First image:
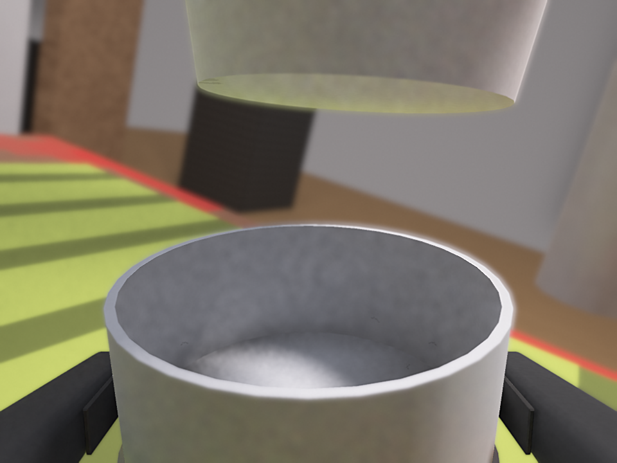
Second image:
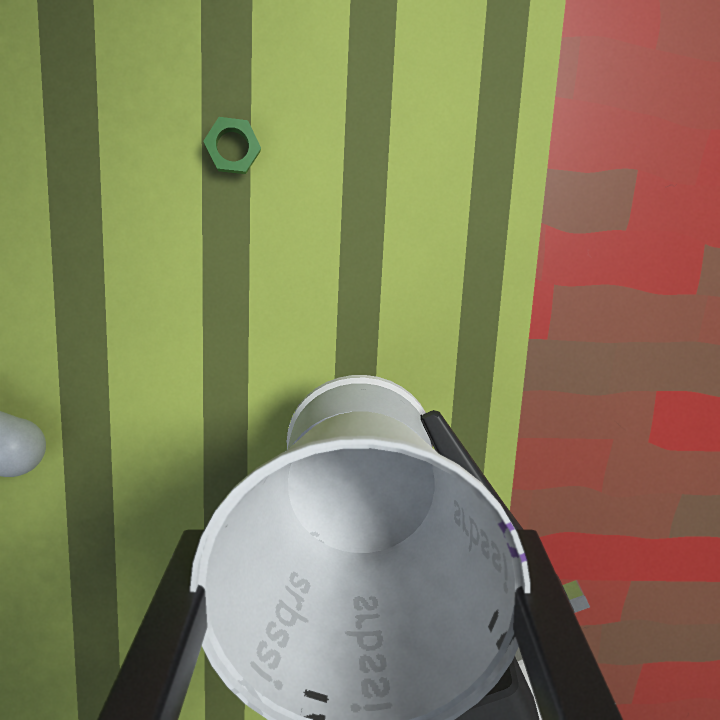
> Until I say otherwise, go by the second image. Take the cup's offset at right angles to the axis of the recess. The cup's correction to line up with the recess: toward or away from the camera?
Away
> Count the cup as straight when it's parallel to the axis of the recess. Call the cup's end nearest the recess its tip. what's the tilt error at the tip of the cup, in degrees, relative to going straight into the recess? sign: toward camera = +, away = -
-9.2°
